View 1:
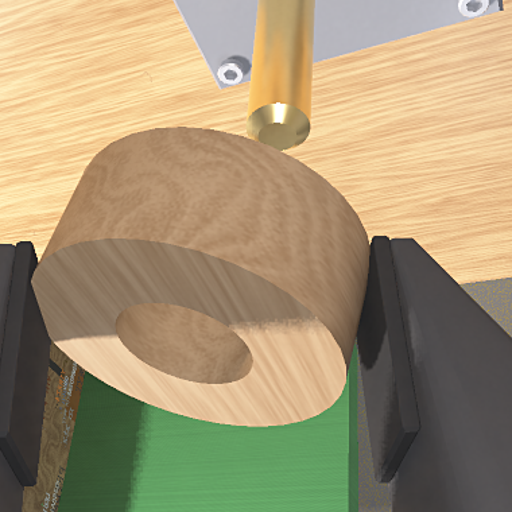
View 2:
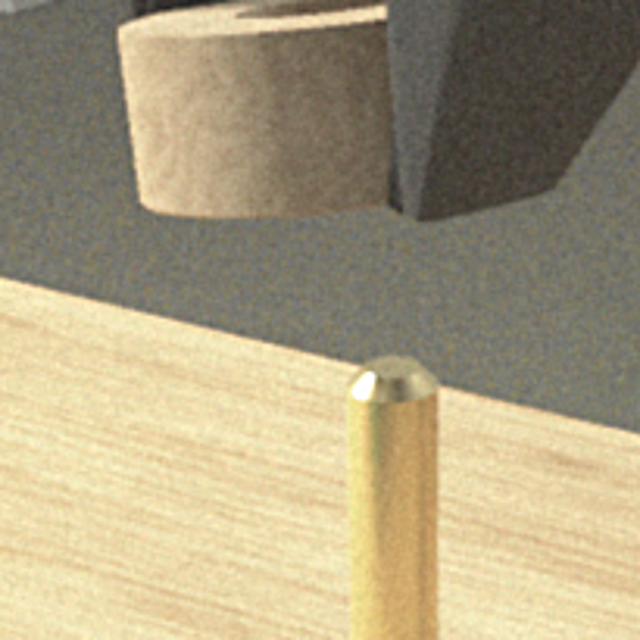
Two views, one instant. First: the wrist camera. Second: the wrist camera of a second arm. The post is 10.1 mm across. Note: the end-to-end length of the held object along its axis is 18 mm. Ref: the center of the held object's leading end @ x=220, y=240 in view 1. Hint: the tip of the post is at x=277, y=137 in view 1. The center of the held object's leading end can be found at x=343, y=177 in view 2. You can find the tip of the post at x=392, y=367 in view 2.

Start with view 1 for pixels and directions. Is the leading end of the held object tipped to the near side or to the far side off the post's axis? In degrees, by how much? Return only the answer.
0°
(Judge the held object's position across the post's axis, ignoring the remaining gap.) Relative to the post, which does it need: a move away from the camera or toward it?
toward
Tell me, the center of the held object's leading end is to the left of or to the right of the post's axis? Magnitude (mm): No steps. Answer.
Left, 7.1 mm
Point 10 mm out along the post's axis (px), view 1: x=274, y=185
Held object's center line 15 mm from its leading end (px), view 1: x=190, y=325
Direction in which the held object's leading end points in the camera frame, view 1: [0.29, -0.82, 0.50]
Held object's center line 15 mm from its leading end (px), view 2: x=326, y=37
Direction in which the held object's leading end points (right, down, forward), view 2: [0.10, 0.97, 0.21]
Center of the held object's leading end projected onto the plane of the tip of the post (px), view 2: x=345, y=349
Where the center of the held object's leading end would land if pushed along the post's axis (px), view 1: x=231, y=140
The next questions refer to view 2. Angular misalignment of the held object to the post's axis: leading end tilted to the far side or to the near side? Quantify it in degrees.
Near side, 9°
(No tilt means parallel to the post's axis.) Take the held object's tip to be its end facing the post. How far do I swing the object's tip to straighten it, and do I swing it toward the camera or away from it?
9°, away from the camera
